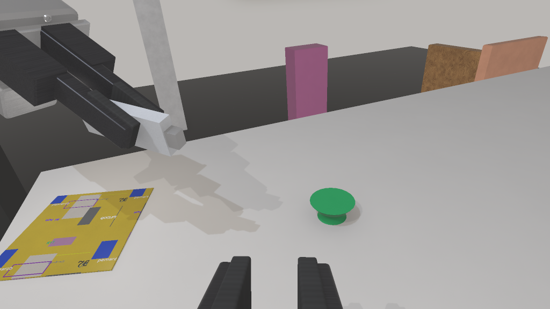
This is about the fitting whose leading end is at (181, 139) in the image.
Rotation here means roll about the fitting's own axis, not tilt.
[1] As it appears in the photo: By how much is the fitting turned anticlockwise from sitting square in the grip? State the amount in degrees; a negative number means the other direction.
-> 12
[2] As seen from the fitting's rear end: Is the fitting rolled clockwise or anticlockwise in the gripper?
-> clockwise
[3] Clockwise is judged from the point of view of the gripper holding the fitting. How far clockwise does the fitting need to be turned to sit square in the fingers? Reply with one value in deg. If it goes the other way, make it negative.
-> -12
